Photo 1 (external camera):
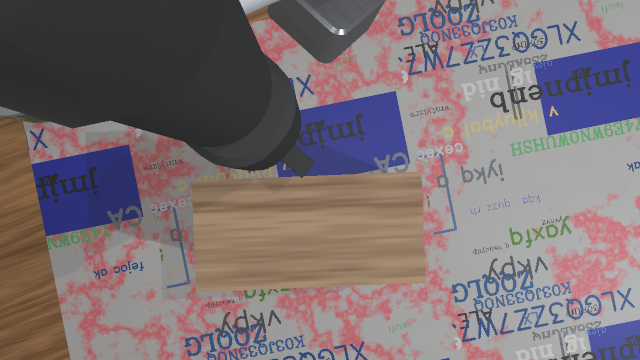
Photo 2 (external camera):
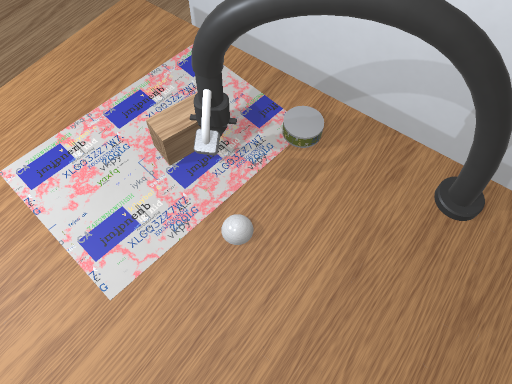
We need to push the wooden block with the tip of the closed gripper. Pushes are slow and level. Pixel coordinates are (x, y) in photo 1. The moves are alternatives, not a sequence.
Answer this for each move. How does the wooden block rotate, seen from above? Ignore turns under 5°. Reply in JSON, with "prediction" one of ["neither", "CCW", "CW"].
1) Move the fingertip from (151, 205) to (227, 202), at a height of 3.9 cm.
{"prediction": "neither"}
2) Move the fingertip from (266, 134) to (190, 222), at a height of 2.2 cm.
{"prediction": "CCW"}
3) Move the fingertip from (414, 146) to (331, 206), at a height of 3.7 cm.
{"prediction": "CW"}
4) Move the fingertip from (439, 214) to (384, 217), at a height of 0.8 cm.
{"prediction": "neither"}
